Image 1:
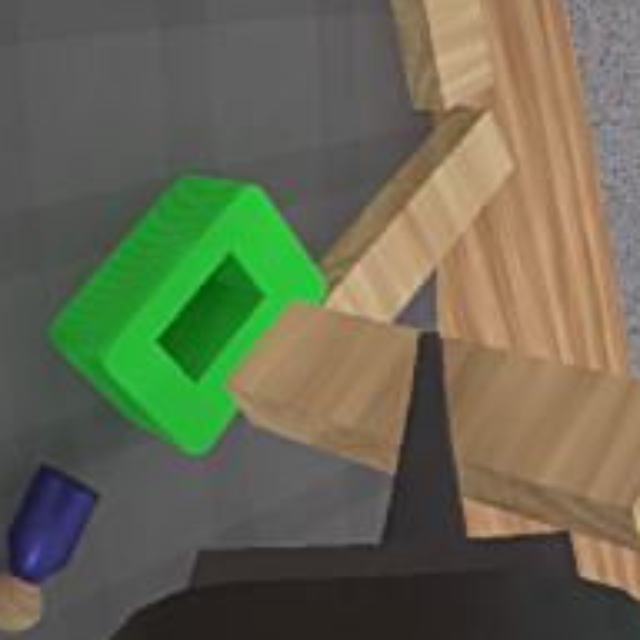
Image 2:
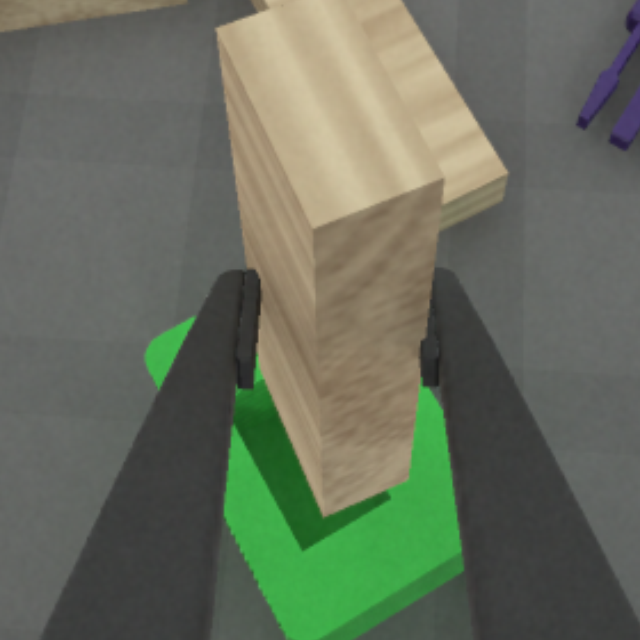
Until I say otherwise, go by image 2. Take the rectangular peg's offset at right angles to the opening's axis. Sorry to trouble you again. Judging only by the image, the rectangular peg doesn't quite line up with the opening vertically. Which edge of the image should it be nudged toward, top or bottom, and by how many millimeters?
Top, 1 mm

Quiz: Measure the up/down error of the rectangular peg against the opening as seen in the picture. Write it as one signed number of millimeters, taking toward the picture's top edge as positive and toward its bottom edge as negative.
-1 mm

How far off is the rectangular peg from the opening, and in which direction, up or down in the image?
1 mm down

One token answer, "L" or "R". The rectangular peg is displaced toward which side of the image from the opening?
R

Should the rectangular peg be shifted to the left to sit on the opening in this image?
Yes

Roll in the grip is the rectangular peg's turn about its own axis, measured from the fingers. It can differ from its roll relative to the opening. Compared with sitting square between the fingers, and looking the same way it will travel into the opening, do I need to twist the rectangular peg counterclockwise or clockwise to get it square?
clockwise

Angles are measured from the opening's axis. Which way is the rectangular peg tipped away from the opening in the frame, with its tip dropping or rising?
dropping

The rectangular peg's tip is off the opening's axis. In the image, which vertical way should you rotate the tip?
Up

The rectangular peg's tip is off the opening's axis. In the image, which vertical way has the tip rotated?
Down

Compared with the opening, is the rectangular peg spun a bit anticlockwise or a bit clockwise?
clockwise
